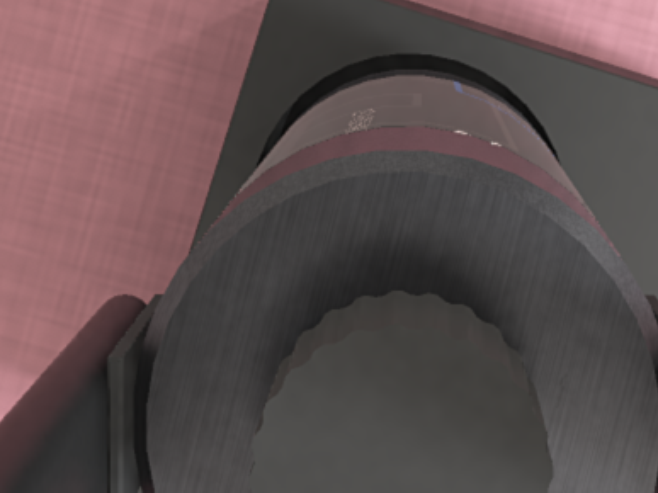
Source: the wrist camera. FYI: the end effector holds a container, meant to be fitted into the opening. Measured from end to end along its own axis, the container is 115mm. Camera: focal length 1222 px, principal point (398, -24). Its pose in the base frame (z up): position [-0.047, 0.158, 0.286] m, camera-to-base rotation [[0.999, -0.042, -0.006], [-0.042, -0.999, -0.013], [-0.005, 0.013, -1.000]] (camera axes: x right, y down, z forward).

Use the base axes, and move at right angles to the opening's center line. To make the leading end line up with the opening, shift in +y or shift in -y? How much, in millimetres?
1.2 mm +y
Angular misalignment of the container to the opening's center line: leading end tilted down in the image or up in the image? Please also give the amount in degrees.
0 degrees
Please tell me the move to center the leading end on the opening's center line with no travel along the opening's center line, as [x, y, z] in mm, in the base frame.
[-0.5, 1.2, 0.0]
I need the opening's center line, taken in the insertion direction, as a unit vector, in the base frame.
[0.00, 0.00, -1.00]
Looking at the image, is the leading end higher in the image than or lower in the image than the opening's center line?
Lower
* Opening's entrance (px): (408, 212)
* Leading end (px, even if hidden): (411, 222)
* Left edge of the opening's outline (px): (249, 212)
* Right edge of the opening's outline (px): (567, 212)
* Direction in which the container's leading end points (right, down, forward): [0.02, -0.01, 1.00]
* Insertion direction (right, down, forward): [0.01, -0.01, 1.00]
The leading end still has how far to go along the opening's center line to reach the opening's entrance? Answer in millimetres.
Can't tell exactly when looking along the axis: roughly 0 to 13 mm. A side view would help.
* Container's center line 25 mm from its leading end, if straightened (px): (412, 253)
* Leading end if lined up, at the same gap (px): (408, 216)
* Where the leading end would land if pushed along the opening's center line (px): (411, 218)
